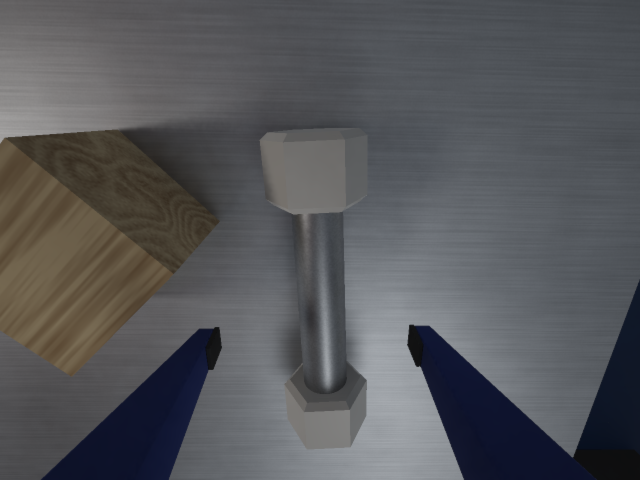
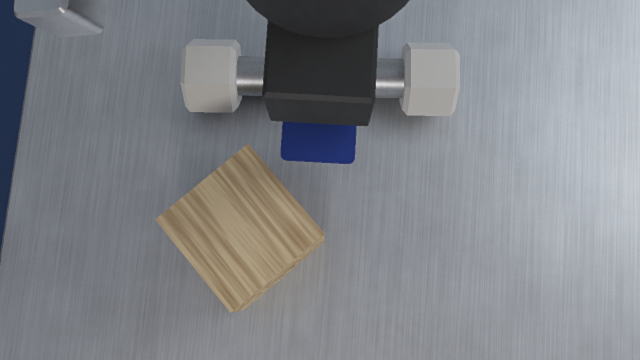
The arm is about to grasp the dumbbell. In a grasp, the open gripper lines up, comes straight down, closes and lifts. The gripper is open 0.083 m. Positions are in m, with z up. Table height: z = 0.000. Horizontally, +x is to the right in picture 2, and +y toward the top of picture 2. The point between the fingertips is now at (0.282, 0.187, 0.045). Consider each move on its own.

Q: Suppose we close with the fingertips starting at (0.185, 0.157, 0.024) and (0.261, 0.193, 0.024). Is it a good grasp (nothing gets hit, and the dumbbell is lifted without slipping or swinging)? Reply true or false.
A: false

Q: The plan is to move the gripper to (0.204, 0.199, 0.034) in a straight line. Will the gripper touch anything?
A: Yes.

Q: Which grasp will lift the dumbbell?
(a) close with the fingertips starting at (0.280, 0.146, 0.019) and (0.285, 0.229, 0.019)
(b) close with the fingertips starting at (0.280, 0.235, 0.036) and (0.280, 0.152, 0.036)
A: (a)
